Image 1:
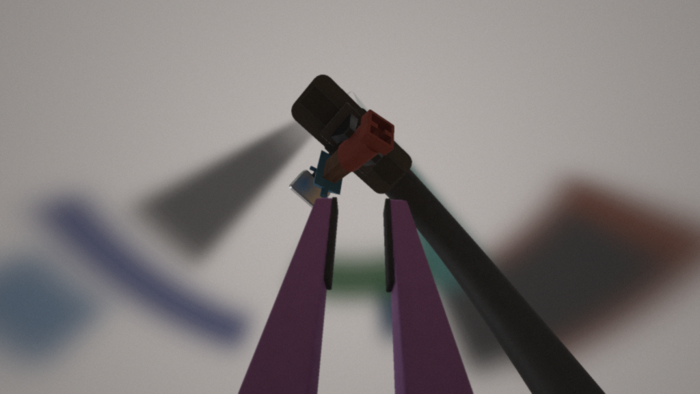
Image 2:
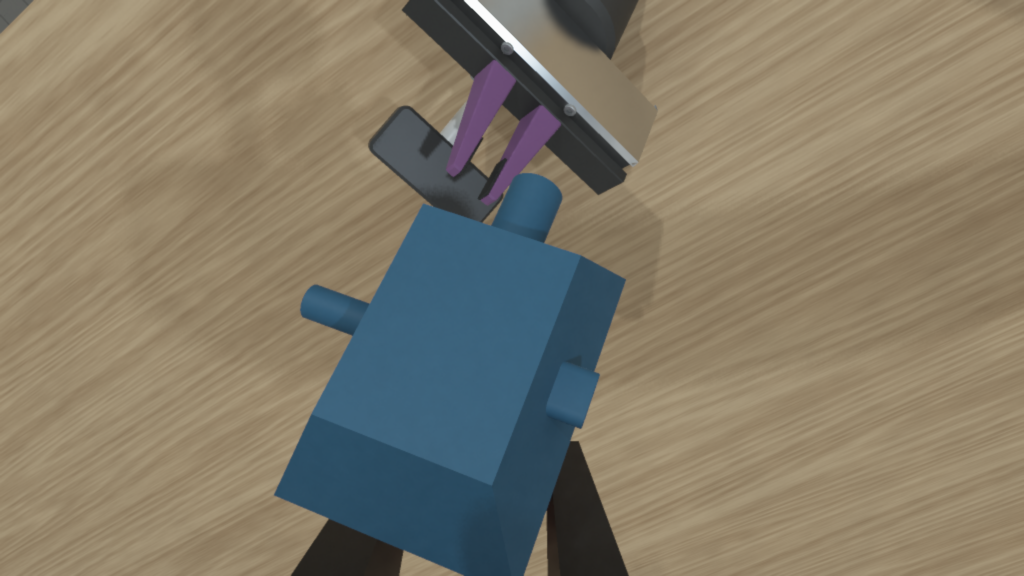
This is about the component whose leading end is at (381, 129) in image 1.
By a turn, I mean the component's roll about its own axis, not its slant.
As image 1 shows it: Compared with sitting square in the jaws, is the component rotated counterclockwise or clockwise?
counterclockwise

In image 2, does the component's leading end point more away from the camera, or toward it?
away
